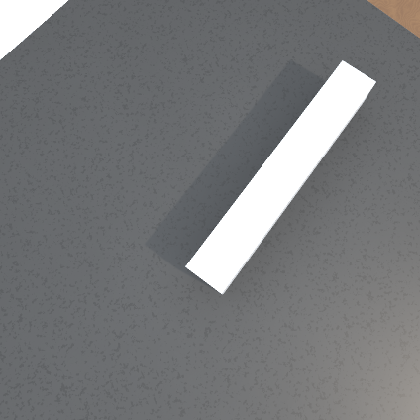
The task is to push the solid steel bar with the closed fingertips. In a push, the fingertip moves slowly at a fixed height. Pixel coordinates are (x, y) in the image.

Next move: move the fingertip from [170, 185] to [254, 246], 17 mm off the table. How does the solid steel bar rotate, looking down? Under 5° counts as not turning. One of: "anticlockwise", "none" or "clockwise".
anticlockwise
